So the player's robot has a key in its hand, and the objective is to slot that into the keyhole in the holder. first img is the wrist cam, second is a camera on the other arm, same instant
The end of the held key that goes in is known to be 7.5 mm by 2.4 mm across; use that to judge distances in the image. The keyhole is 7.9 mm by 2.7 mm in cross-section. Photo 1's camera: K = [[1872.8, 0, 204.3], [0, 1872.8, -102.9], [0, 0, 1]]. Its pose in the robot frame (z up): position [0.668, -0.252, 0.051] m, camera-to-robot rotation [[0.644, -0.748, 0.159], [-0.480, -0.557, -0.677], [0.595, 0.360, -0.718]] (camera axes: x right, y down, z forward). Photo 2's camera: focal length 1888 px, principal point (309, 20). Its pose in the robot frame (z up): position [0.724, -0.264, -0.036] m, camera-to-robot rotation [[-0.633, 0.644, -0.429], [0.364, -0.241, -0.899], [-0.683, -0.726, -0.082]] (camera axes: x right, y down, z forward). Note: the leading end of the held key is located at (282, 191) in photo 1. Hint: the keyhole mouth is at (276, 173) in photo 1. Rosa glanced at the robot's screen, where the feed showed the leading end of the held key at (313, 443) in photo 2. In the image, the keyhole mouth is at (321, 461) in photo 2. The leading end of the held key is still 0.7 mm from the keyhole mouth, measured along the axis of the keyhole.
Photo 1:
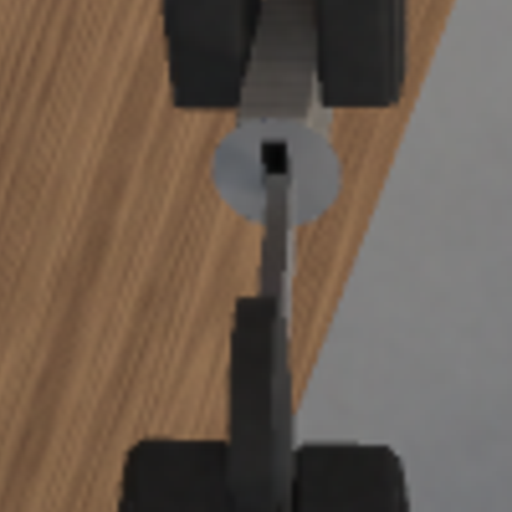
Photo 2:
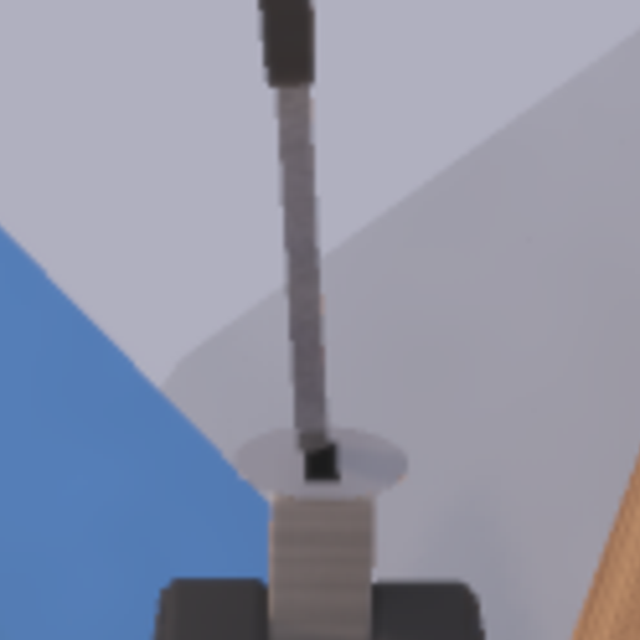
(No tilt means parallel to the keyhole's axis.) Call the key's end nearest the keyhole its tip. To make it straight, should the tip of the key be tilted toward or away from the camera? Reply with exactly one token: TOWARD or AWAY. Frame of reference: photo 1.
TOWARD
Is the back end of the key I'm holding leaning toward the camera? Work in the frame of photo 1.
Yes.
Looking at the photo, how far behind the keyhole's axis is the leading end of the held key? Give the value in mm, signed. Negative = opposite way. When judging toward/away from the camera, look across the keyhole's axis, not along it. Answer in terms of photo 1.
1.6
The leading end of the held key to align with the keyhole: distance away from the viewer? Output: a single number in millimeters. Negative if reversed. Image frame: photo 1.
-1.6
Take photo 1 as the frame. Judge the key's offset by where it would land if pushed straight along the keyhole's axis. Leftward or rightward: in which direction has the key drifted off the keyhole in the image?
Rightward
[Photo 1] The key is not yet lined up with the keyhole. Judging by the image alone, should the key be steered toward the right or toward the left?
Toward the left
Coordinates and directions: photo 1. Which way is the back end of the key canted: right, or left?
It's canted right.
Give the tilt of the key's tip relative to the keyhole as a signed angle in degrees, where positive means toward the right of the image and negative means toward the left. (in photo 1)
-3°
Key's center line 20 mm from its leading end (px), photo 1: (275, 301)
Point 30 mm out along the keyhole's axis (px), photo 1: (242, 367)
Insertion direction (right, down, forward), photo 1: [0.14, -0.45, 0.88]
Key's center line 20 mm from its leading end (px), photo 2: (300, 204)
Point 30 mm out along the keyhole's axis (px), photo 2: (329, 83)
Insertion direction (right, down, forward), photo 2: [-0.02, 0.98, 0.19]
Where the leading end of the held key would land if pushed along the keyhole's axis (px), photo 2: (313, 451)
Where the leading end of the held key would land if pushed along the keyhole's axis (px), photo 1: (283, 187)
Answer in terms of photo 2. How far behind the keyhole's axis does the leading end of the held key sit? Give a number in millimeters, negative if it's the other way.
1.8
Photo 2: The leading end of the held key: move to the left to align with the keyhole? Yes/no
No
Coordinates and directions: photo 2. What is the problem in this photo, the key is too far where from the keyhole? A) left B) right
A
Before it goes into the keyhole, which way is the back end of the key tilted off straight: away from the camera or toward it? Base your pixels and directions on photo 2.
The back end is tilted 5° toward the camera.
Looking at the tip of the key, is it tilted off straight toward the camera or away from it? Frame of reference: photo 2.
Away
